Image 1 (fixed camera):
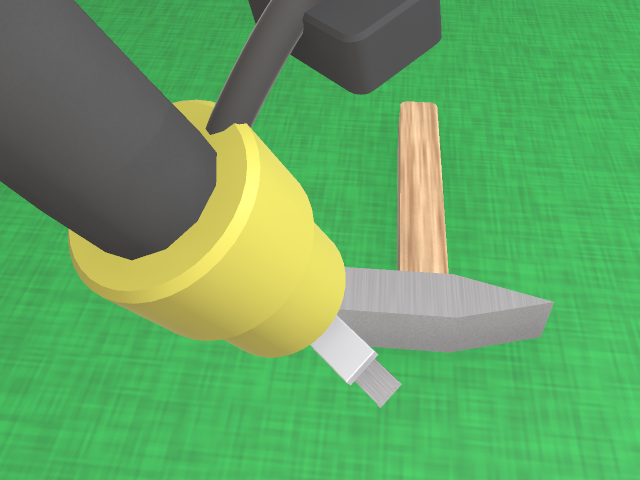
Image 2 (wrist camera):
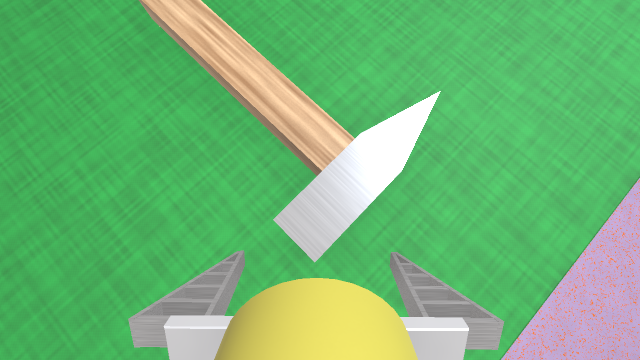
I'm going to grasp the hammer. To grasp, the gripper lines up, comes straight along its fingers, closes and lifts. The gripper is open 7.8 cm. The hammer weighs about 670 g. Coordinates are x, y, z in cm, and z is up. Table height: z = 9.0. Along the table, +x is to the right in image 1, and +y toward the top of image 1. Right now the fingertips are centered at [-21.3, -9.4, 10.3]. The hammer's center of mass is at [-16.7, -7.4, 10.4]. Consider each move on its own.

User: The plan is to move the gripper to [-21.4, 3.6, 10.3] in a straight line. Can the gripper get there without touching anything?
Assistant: No.

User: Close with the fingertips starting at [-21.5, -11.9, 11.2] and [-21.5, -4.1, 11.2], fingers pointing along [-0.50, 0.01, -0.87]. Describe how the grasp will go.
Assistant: It swings in the fingers, since they grip too far from its center of mass.

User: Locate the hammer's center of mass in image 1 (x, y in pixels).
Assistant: [416, 297]

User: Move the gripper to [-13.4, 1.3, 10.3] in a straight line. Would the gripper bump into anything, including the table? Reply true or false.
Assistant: true

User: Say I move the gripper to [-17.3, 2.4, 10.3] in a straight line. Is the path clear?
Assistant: No.
